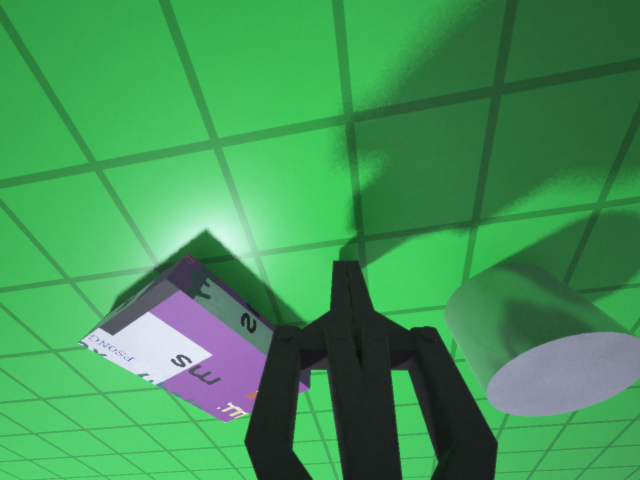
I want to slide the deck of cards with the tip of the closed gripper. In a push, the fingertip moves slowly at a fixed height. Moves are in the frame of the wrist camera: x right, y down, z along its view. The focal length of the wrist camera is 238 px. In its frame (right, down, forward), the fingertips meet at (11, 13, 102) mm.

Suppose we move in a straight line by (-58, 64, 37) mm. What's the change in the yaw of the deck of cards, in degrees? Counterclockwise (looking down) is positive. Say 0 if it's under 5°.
-45
